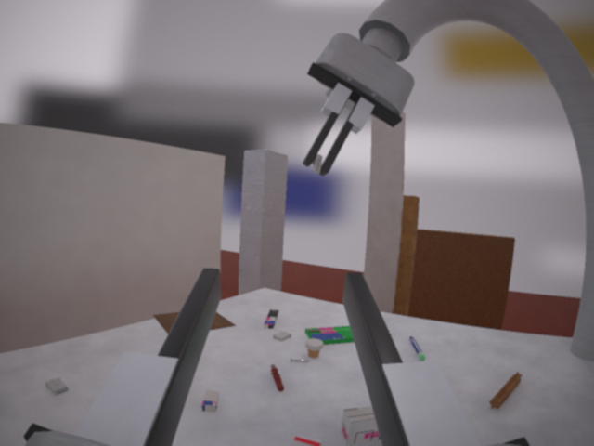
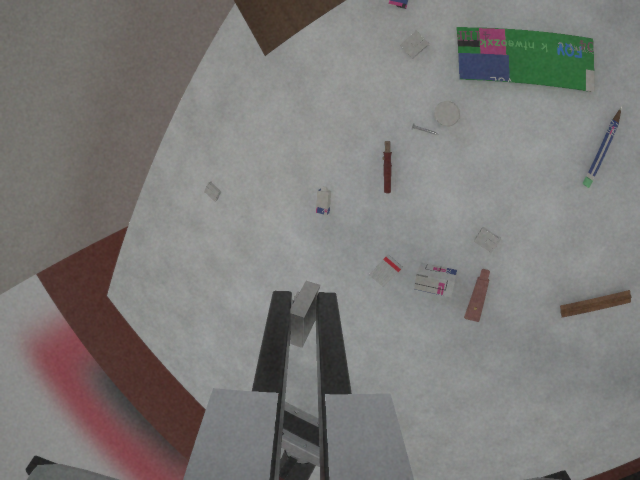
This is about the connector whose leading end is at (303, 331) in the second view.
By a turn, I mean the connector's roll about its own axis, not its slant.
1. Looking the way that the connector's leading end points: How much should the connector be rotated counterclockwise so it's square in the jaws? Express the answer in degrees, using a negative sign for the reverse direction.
+19.8
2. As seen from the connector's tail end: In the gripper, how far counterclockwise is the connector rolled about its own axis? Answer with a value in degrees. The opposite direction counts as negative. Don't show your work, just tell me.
-19.8
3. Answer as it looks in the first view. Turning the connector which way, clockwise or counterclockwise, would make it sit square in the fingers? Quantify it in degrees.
clockwise, 19.8 degrees
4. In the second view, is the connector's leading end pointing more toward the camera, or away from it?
away
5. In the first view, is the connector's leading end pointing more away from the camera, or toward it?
toward
